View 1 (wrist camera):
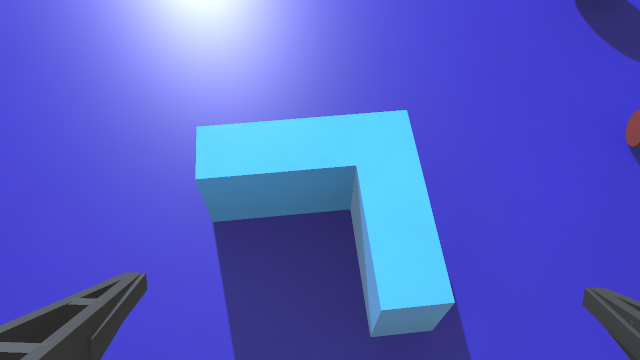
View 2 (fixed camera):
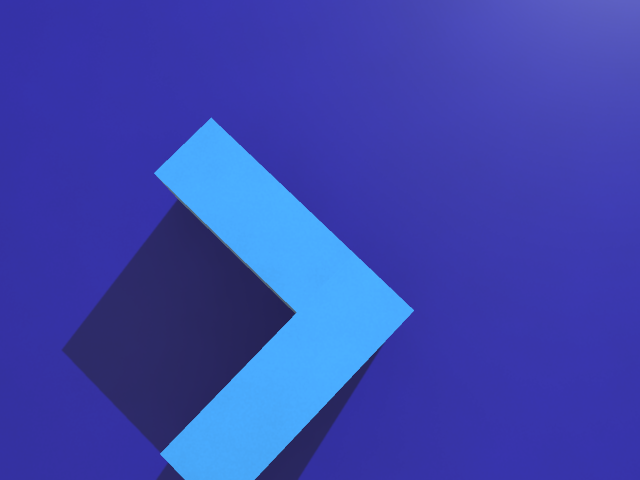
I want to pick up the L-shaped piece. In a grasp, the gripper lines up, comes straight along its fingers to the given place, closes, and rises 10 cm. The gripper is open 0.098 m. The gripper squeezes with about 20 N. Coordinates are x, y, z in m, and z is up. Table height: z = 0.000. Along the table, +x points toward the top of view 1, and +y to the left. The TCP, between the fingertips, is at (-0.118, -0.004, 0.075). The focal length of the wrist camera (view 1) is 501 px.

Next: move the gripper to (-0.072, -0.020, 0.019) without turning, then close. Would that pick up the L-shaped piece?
Yes.
